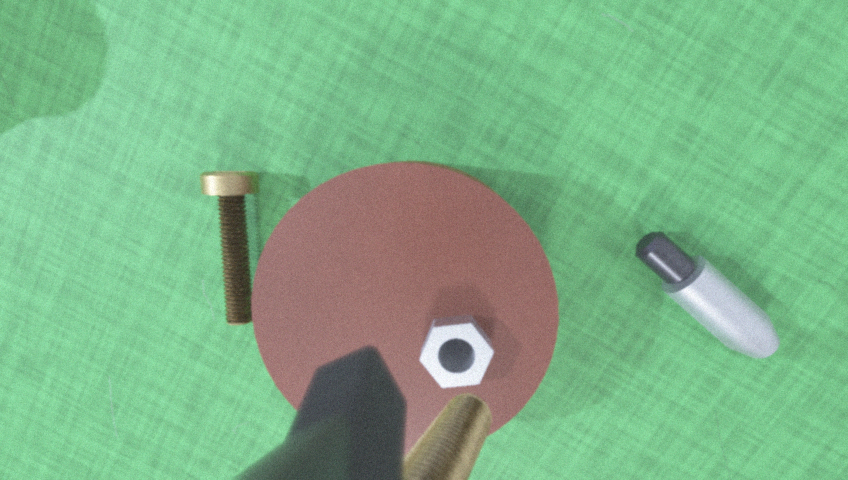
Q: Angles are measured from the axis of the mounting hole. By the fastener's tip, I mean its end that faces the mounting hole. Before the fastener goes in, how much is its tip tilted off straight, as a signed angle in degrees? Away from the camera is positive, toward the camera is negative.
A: +13°
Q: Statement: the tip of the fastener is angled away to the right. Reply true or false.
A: true
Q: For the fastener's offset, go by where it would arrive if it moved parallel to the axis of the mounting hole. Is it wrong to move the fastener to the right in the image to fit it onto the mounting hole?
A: Yes
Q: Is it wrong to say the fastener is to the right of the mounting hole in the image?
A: No
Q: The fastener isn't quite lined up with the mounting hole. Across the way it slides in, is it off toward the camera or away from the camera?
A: toward
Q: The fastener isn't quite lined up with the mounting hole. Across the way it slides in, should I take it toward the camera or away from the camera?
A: away
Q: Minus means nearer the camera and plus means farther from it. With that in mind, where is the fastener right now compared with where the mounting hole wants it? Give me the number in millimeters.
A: -2.3 mm
